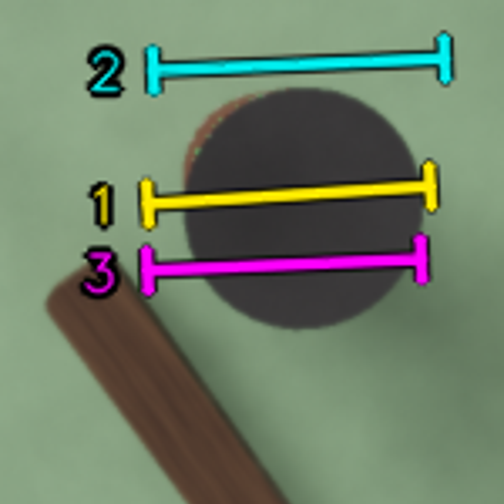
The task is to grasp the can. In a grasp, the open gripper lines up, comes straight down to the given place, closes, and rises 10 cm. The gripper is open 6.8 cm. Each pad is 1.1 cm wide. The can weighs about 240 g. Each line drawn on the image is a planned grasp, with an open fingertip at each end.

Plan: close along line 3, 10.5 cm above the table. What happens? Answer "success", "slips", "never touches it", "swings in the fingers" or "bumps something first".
success
